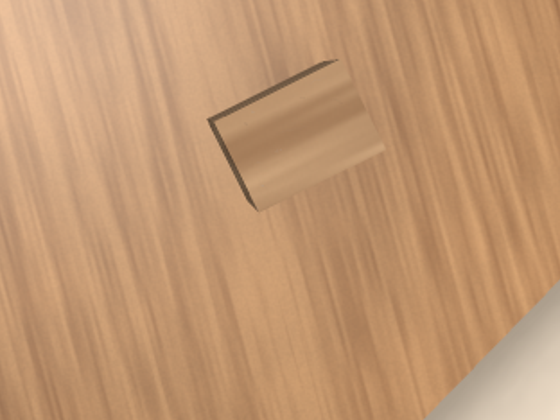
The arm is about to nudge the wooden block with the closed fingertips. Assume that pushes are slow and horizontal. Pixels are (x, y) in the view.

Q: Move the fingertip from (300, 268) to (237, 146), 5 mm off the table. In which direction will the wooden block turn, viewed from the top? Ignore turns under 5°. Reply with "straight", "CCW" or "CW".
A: CW
